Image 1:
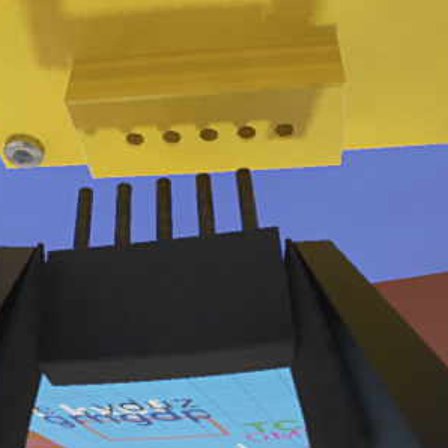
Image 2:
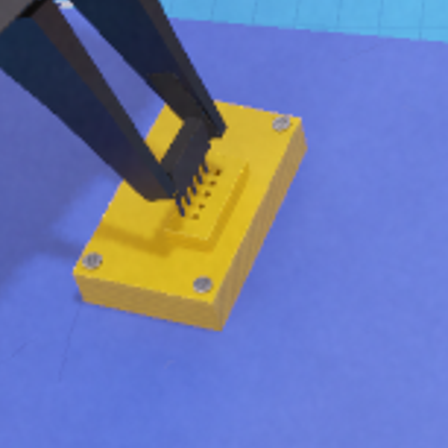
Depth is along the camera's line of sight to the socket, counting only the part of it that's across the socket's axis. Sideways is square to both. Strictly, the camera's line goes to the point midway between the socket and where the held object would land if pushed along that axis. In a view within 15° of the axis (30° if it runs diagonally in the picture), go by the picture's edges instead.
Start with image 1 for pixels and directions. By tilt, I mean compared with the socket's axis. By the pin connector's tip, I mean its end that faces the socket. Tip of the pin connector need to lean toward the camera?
Yes
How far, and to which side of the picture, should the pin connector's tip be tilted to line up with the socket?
5° to the right
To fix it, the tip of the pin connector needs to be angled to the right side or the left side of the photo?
It needs to be angled to the right side.
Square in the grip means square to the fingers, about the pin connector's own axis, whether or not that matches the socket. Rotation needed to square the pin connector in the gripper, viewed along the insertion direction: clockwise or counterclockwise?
Clockwise
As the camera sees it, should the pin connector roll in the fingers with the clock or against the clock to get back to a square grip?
with the clock
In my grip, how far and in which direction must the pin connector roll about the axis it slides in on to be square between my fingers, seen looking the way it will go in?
8° clockwise
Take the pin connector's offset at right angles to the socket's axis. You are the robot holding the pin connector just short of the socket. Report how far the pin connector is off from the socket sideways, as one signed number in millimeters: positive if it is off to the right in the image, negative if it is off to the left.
-5.6 mm
